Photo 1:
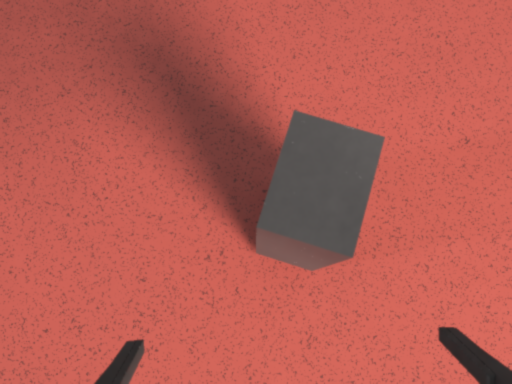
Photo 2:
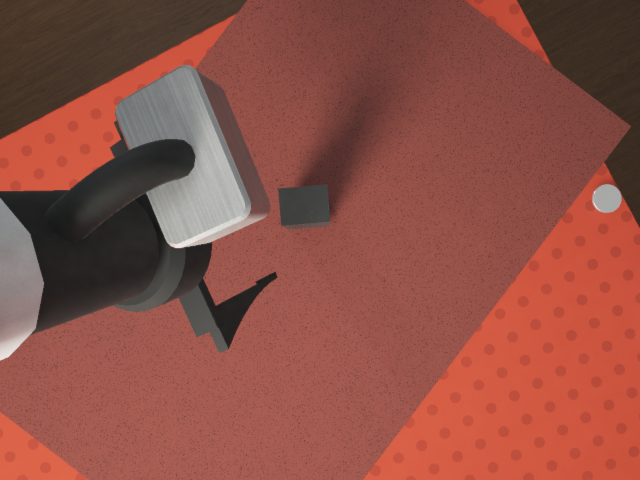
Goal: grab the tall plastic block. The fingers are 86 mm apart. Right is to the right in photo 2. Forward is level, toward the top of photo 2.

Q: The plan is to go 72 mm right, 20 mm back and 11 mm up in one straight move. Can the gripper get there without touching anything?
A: No.
